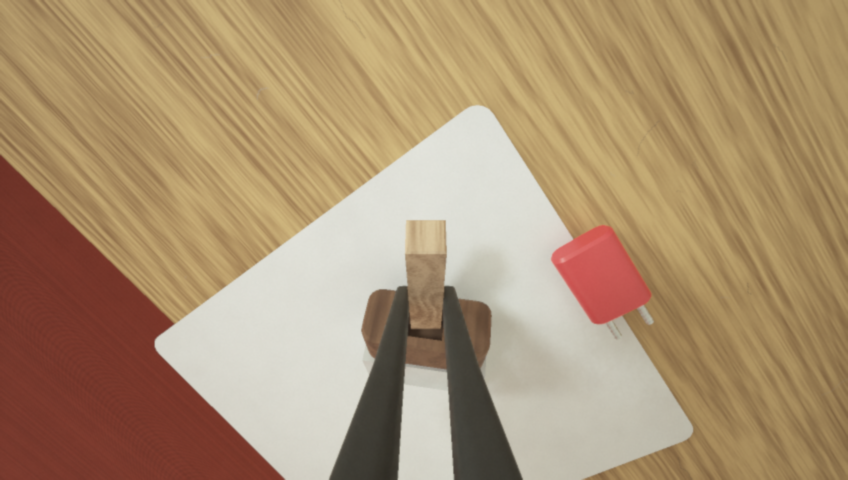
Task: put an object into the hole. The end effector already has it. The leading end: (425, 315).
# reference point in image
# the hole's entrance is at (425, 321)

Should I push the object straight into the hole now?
Not yet. Roll the object 8° clockwise, as seen from its tail end. Then push it straight in.
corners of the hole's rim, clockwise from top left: (411, 302), (445, 306), (441, 340), (405, 335)
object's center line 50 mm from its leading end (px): (425, 267)
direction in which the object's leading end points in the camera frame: [0.00, 0.55, 0.83]
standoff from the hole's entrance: 8.3 mm
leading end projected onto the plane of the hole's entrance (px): (425, 321)
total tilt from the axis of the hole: 0°
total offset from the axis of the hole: 0.4 mm
